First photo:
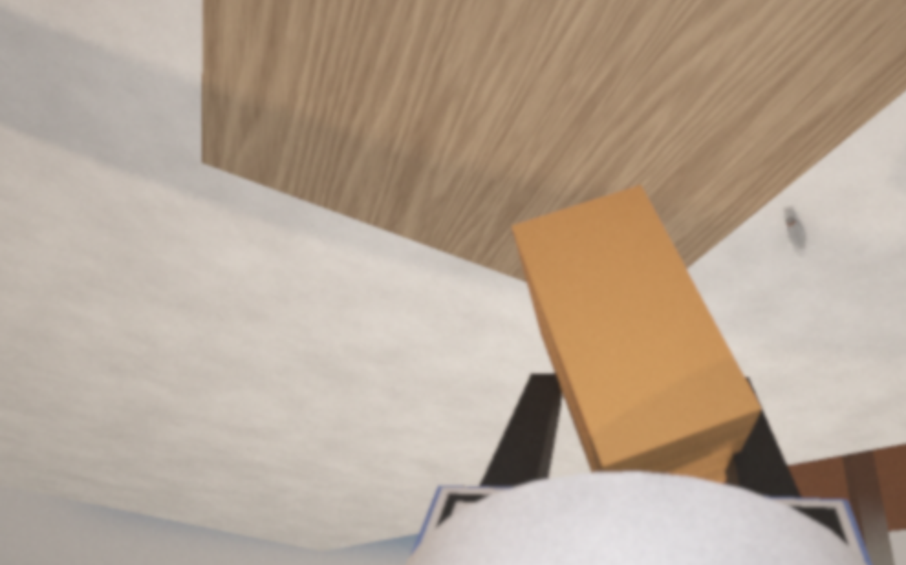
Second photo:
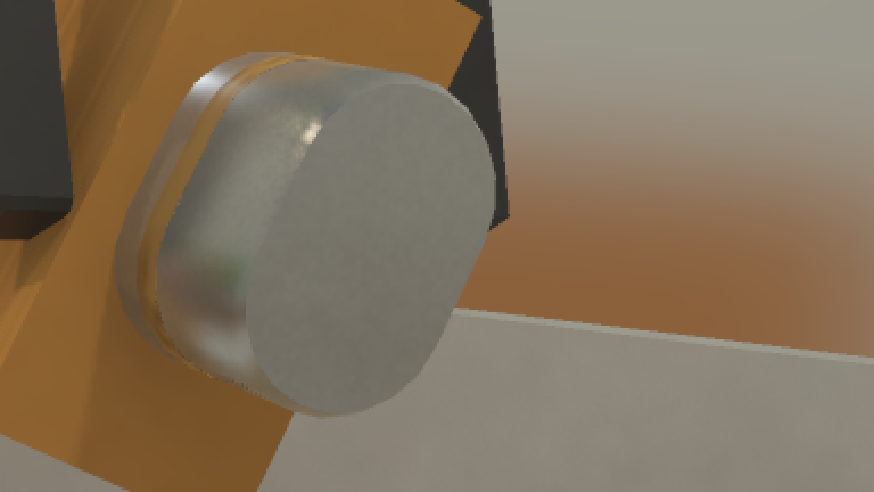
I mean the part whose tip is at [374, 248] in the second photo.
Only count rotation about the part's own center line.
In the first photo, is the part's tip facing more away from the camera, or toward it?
away

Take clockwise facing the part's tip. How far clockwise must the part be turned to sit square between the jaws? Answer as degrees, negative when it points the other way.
-23

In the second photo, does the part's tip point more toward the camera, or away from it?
toward

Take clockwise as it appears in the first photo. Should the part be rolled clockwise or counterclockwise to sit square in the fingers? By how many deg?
clockwise, 23°
